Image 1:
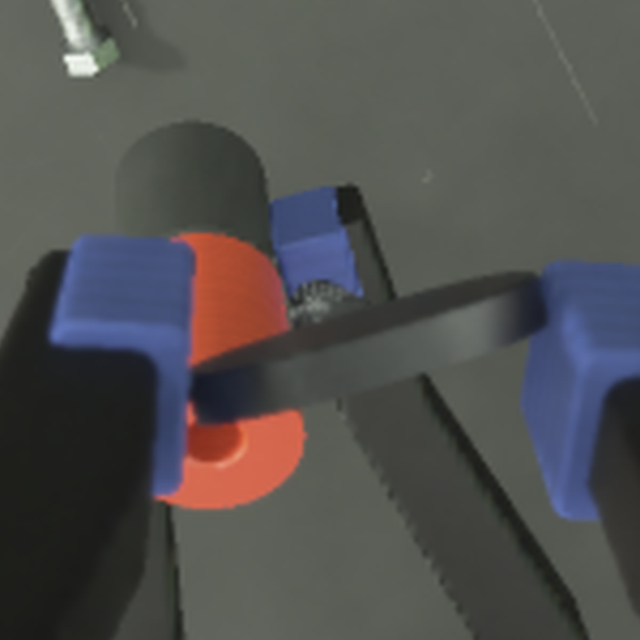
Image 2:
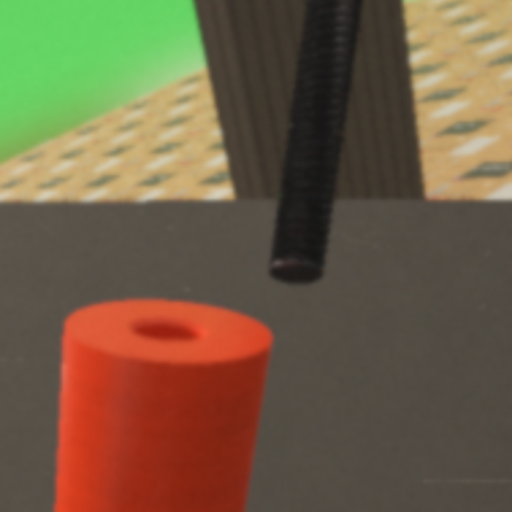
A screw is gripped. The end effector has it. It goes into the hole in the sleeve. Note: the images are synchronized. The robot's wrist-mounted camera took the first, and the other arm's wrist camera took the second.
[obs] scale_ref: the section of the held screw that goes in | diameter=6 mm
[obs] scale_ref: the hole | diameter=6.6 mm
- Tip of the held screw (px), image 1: [318, 309]
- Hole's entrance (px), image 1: [212, 443]
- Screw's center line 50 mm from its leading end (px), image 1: [377, 356]
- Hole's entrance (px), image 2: [167, 328]
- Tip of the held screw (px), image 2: [295, 274]
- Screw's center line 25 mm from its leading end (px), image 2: [327, 48]
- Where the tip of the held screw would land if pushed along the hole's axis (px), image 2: [292, 290]
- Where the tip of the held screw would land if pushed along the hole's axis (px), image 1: [316, 298]
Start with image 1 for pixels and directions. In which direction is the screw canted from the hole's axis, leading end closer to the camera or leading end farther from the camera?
Farther
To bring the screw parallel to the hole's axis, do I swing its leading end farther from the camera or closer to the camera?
Closer
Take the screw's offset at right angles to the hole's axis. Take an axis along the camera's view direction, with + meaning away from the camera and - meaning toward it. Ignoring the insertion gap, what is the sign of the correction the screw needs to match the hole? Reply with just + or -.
+
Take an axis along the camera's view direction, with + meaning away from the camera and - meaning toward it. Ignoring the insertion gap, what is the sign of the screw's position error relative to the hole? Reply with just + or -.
-
